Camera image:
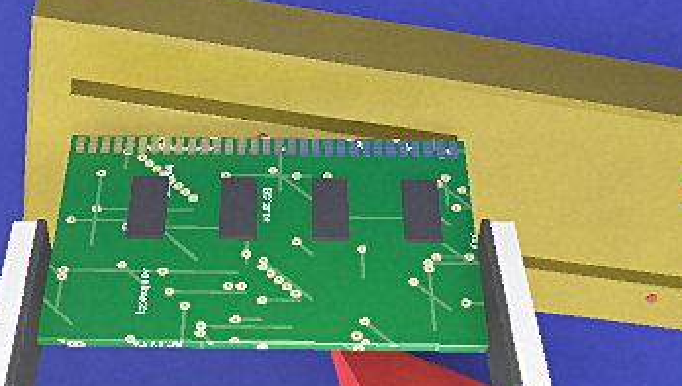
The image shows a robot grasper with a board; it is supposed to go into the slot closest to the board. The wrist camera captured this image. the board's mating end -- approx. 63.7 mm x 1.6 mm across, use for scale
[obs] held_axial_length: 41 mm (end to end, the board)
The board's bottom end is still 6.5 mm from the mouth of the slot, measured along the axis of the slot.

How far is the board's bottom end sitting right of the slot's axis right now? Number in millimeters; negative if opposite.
0.0
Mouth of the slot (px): (267, 116)
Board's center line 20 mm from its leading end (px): (265, 233)
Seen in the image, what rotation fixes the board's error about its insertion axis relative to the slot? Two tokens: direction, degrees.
clockwise 10
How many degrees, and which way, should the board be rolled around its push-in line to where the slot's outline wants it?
10° clockwise.
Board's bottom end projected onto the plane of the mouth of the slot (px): (267, 116)
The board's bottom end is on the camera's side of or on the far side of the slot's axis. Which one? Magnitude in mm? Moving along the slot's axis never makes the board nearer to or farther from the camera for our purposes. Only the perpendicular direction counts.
0.0 mm
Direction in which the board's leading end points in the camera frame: [0.02, -0.79, 0.61]
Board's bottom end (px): (267, 140)
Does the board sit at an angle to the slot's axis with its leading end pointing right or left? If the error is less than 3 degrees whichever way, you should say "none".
none
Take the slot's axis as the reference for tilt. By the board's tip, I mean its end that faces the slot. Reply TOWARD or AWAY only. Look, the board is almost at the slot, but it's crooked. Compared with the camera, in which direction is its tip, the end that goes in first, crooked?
TOWARD
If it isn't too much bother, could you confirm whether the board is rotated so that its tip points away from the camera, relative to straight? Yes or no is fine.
No
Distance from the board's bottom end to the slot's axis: 0.0 mm
